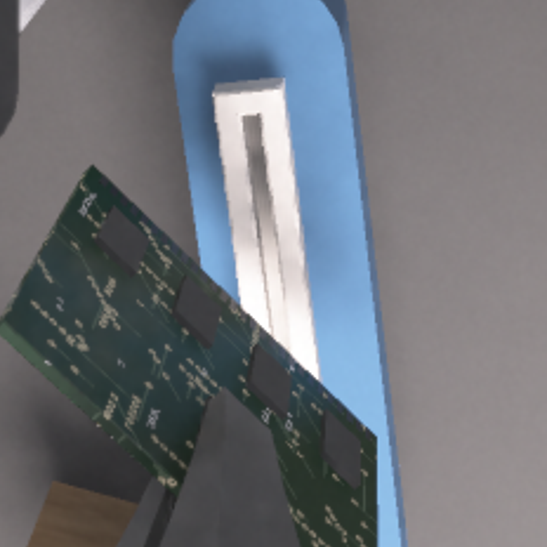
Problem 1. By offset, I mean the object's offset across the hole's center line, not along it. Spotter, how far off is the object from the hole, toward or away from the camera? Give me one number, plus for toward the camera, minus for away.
+2.3 mm
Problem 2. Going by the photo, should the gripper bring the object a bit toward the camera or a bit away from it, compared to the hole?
A bit away from the camera, 2.3 mm.
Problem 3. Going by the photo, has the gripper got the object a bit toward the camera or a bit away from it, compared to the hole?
A bit toward the camera, 2.3 mm.
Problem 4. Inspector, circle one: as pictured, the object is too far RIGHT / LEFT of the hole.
Left
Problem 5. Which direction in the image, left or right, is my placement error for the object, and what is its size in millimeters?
Left, 5.9 mm
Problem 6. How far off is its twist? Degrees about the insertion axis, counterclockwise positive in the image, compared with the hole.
+38
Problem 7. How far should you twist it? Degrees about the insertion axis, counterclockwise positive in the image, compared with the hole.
-38
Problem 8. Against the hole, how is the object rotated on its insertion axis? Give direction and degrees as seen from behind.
Anticlockwise 38°
